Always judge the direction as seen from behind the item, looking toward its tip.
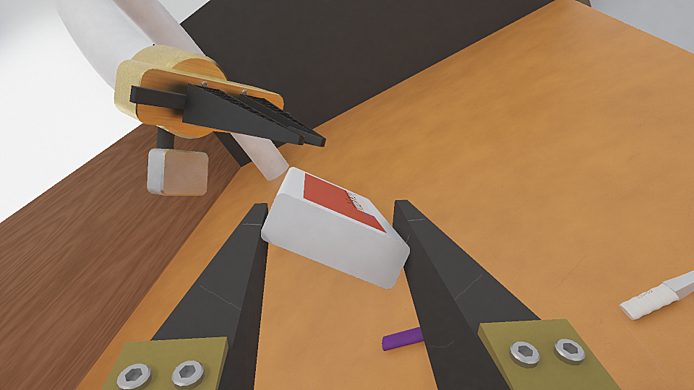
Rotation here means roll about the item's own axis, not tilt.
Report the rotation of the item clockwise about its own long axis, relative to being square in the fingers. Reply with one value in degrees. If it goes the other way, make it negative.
+25

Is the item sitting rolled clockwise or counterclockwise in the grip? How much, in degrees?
25 degrees clockwise
